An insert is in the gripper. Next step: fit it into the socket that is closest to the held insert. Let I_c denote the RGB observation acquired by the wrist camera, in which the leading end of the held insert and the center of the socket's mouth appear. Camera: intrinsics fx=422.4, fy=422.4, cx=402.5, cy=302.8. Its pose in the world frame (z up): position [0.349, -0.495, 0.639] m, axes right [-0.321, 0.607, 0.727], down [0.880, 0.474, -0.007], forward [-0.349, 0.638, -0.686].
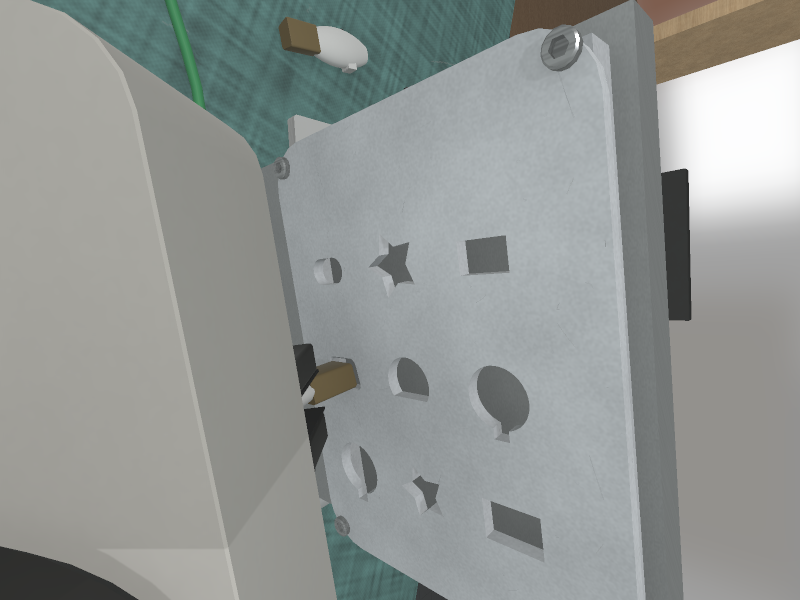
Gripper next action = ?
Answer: It's lined up and straight, so slide it straight in.
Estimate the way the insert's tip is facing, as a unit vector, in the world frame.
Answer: [-0.63, 0.78, 0.00]
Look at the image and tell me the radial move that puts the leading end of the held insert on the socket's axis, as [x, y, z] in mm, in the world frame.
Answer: [0.0, 0.0, -0.1]
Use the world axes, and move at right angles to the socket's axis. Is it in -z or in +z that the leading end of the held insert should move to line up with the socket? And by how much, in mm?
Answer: 0 mm
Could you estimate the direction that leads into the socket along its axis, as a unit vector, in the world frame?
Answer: [-0.63, 0.78, 0.00]
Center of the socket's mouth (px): (343, 372)
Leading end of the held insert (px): (343, 373)
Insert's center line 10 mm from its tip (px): (315, 384)
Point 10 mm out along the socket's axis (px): (316, 383)
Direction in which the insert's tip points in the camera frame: [0.67, -0.19, 0.72]
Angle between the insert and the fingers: 43°
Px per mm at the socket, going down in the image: 3.4
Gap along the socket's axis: 0 mm
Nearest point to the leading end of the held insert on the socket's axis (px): (343, 373)
